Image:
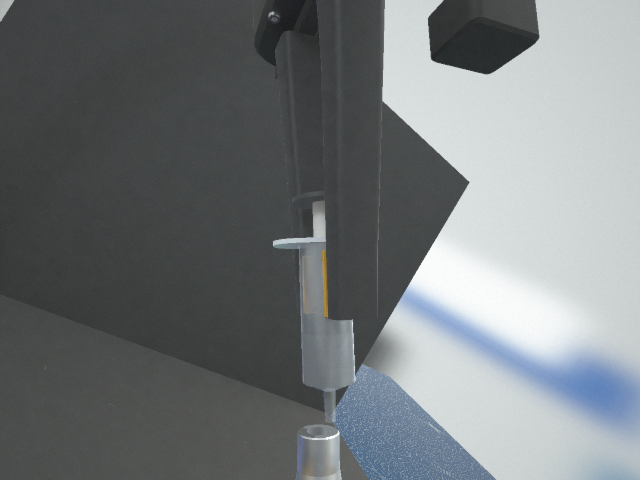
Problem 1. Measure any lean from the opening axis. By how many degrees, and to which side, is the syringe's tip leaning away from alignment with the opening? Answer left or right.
2 degrees, right
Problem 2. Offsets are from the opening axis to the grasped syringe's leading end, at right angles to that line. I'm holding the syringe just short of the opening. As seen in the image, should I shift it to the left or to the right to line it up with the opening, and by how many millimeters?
To the left, 4.0 mm
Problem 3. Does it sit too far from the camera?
No.
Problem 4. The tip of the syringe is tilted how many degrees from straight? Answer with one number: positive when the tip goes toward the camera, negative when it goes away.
-4°
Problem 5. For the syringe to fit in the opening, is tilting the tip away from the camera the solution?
No
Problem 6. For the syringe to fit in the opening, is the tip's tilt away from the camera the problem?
Yes
